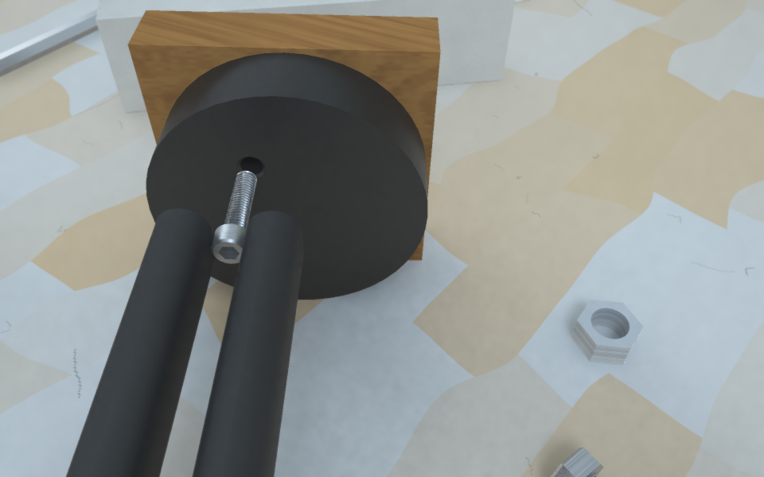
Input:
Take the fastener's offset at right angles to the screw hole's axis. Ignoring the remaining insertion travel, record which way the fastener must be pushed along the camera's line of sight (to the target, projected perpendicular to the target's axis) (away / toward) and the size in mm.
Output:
Away, 3.4 mm
